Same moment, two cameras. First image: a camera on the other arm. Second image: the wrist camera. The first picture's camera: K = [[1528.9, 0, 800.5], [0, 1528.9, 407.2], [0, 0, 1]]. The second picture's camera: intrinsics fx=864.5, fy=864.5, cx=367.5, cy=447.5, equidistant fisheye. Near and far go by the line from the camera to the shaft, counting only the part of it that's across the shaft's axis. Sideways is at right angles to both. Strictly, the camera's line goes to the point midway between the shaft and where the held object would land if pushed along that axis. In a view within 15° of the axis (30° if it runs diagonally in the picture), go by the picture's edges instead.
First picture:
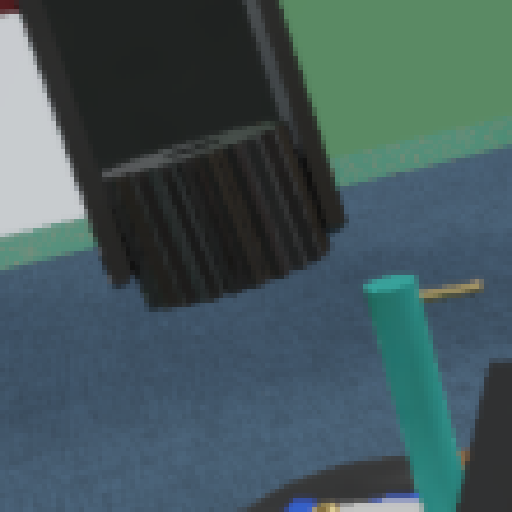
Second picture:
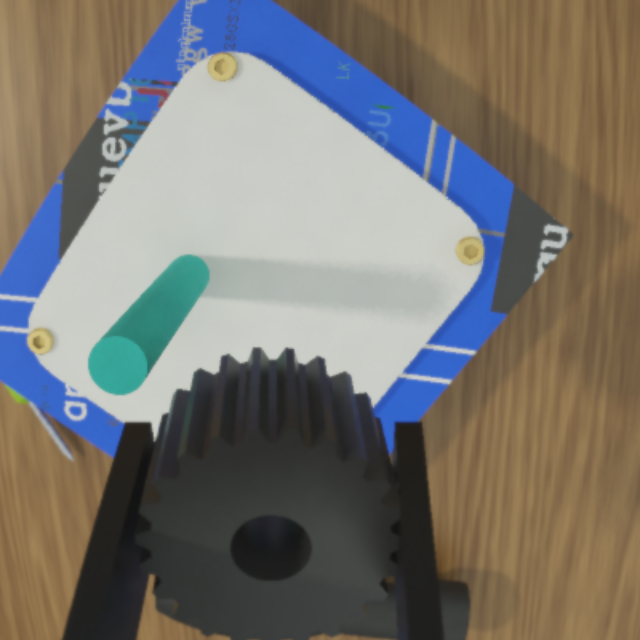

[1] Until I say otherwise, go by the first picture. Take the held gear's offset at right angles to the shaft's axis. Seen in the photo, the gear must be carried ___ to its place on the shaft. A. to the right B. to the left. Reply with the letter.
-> A

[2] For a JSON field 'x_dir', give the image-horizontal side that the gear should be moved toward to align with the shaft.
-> right

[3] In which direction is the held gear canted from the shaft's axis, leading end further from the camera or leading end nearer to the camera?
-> nearer

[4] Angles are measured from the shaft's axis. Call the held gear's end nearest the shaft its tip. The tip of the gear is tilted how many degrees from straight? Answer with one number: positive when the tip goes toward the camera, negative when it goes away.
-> +5°
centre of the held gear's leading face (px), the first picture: (241, 276)
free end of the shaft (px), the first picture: (389, 283)
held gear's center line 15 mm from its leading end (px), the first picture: (208, 192)
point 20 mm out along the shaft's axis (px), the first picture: (360, 170)
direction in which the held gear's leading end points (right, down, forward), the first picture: [0.25, 0.91, 0.34]
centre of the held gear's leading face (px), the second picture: (270, 452)
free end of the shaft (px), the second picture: (117, 366)
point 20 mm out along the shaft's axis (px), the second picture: (77, 418)
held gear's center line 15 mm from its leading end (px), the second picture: (270, 512)
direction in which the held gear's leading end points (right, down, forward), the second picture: [-0.10, -0.49, 0.87]
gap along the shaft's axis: 4.7 mm
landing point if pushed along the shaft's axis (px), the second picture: (273, 439)
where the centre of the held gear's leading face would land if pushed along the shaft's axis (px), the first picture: (249, 302)

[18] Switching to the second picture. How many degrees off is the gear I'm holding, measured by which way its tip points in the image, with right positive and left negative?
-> -6°

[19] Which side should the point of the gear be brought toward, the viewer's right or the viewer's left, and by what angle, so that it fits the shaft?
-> The viewer's right, 6°
